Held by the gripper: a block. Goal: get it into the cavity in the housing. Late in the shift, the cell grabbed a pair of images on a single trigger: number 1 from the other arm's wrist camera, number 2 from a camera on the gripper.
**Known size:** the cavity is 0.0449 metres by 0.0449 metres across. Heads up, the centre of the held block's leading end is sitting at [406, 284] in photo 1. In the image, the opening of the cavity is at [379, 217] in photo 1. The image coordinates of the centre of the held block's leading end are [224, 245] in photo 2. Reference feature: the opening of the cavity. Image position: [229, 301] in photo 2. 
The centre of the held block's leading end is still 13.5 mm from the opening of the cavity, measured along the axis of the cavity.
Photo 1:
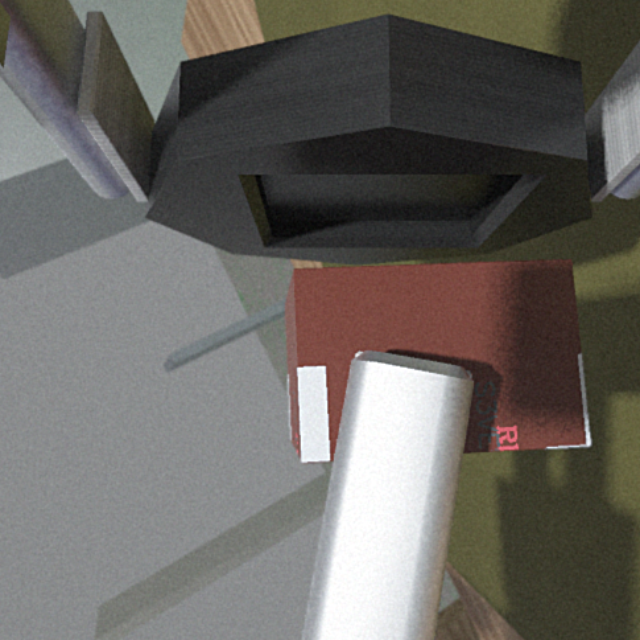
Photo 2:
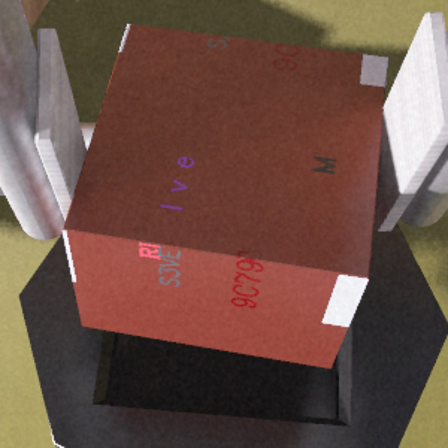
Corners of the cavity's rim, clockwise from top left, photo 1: [251, 179], [530, 179], [470, 245], [272, 245]
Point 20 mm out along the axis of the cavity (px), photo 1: [381, 320]
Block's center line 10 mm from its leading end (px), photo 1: [409, 338]
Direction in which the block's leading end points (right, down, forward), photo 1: [-0.05, -0.99, 0.14]
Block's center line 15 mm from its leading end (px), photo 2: [229, 195]
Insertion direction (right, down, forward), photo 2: [0.05, 0.42, 0.90]
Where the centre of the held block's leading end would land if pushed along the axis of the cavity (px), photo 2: [222, 281]
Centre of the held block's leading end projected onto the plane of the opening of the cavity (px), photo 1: [404, 215]

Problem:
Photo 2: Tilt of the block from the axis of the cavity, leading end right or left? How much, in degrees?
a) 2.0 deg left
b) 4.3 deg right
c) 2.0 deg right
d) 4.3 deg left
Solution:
a

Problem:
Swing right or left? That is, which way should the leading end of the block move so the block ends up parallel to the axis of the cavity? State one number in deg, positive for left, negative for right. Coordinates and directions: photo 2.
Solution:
-2.0

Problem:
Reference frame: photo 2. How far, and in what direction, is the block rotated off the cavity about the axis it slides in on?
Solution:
4.9 degrees clockwise

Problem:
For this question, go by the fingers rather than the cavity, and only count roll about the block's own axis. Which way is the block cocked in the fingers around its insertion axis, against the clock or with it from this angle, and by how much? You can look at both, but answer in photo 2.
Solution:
With the clock, 12.1°

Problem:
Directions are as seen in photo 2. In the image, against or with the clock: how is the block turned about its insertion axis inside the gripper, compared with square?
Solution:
with the clock

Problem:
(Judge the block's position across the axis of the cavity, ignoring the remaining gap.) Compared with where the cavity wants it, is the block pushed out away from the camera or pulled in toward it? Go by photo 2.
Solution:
Pushed out

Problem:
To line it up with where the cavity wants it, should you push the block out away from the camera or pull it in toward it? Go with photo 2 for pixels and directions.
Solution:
Pull in

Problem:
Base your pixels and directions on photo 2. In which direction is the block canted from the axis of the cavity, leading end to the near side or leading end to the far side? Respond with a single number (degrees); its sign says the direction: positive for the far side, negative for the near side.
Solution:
-2.8

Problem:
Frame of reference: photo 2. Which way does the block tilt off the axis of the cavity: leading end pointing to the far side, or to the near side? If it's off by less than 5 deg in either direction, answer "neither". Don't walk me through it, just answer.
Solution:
neither

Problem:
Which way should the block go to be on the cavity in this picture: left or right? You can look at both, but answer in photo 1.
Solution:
left

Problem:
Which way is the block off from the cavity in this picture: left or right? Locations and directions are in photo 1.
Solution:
right

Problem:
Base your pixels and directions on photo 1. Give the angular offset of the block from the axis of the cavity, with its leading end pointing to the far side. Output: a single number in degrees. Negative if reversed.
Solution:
-2.2

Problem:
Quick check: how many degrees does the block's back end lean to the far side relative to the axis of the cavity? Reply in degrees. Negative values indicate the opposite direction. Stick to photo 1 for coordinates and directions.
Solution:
2.2
